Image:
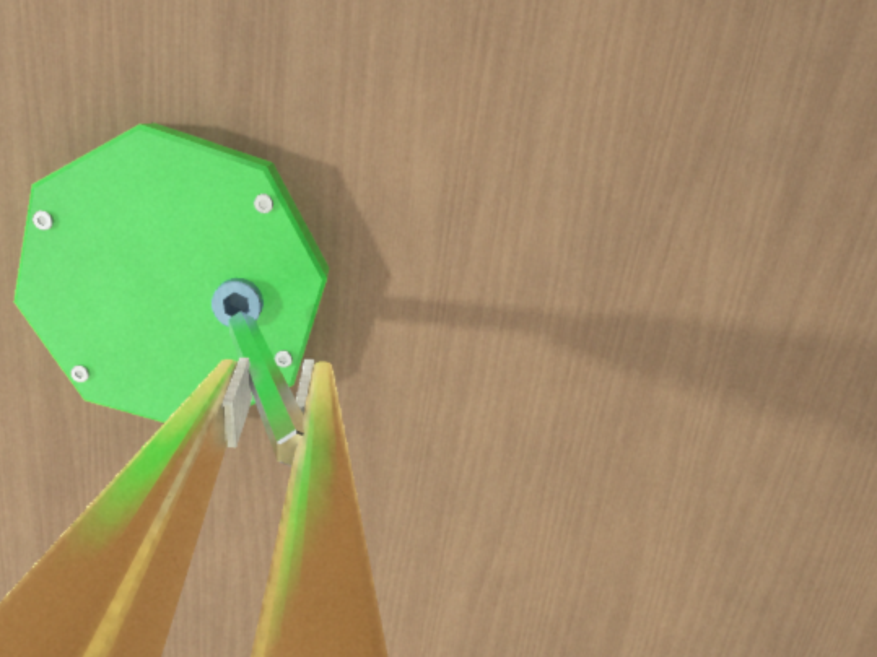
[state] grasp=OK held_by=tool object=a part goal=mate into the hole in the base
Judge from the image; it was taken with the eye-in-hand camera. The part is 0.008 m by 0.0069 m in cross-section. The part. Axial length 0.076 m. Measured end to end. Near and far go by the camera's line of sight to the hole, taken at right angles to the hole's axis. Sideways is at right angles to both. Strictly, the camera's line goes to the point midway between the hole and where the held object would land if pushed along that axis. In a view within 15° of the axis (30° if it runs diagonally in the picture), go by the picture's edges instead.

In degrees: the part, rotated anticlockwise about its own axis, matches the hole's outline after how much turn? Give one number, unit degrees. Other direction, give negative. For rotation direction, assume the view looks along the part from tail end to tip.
6
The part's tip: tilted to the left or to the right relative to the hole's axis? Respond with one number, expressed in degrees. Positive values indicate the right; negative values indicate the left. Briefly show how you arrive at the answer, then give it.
Tip at (241,324)
50 mm back along its center line: (272,394)
If it were straight, that would be at (200,395)
The difference has a component of 60.4 px to the right
At about 4.77 px/mm, that's 60.4 / 4.77 = 12.7 mm
Its tail end leans asin(12.7 / 50) = 15° that way, so its tip points to the left
Answer: -15
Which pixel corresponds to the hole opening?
(236,305)
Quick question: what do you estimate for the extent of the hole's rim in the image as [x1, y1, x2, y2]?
[222, 292, 249, 319]
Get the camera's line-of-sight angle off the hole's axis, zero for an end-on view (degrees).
19°
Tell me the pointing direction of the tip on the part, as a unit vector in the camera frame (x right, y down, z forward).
[-0.31, -0.35, 0.89]
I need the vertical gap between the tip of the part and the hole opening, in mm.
9.4 mm
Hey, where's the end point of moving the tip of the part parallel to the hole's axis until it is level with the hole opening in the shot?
(246,314)
